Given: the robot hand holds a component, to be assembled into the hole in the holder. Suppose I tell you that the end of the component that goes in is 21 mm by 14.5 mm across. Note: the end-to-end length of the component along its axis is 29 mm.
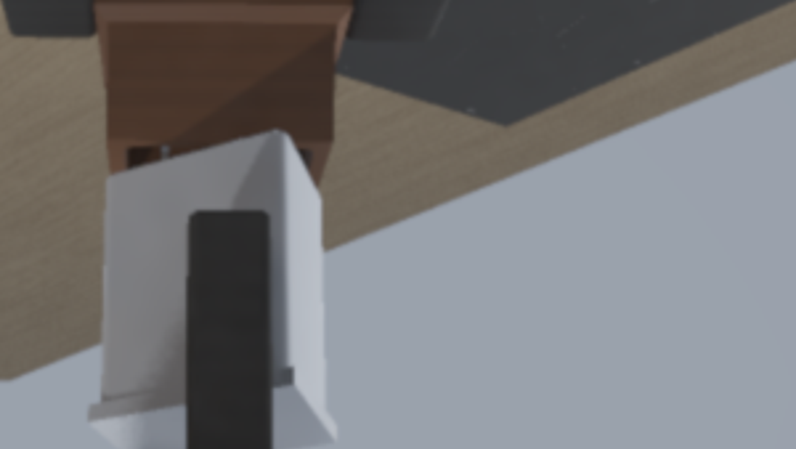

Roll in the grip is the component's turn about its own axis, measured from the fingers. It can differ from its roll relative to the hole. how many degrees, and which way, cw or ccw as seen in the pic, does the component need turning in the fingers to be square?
23° cw
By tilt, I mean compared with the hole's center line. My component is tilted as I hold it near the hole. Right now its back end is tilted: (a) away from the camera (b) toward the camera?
b
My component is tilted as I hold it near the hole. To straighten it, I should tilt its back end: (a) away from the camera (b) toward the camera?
a
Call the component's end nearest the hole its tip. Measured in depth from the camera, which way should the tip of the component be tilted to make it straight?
Toward the camera
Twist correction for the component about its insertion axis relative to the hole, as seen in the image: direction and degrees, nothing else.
clockwise 23°
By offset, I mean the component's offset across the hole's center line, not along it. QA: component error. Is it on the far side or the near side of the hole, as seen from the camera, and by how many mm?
Near side, 5.6 mm
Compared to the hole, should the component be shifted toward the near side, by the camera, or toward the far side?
Toward the far side, 5.6 mm.
